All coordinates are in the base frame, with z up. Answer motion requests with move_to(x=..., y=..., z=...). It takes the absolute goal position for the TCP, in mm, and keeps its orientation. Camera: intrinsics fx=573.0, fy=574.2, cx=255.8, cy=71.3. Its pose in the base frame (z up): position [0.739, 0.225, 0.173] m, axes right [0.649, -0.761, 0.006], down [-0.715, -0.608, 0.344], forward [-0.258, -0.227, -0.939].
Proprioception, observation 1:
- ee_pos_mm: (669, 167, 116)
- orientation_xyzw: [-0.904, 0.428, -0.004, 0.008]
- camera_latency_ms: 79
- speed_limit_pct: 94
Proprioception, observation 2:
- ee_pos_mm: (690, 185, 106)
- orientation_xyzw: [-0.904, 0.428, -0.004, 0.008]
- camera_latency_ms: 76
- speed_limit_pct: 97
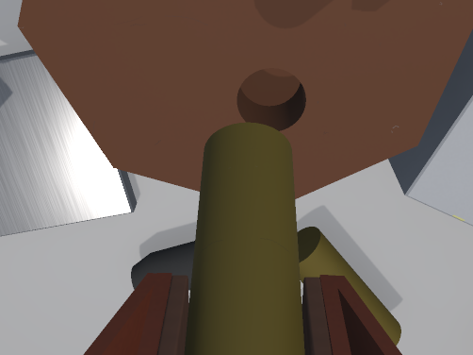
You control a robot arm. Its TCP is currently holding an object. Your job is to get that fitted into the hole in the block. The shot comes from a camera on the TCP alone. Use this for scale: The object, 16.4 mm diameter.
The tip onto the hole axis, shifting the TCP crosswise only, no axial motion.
move_to(x=689, y=177, z=106)

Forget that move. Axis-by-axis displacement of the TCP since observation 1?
(21, 18, -10)

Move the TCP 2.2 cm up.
move_to(x=690, y=185, z=128)
